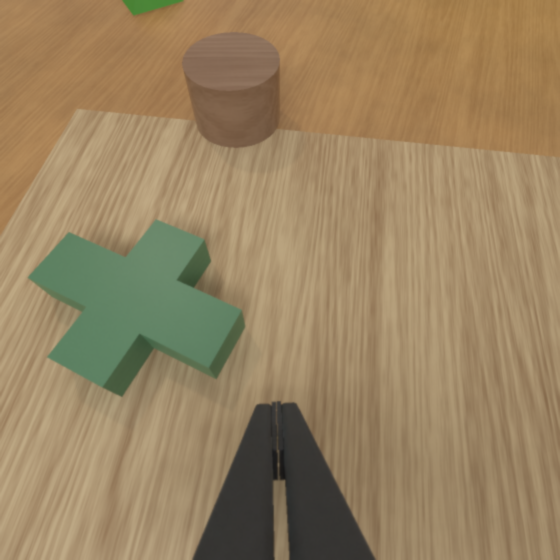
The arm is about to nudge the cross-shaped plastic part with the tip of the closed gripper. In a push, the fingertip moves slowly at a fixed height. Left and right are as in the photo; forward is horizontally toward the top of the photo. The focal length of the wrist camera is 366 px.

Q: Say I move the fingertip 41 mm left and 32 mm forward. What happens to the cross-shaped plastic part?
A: It slides along with almost no turn.
